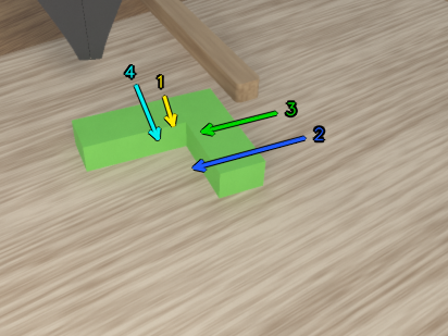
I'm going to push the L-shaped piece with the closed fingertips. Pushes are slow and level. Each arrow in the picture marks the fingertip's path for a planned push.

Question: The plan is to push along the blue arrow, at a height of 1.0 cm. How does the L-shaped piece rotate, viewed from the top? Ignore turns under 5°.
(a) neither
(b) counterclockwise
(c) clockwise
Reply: c

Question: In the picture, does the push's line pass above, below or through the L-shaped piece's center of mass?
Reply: Below it

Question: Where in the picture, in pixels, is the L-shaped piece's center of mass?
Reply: [176, 136]

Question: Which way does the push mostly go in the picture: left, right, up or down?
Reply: left

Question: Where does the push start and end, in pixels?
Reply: From [303, 138] to [194, 167]
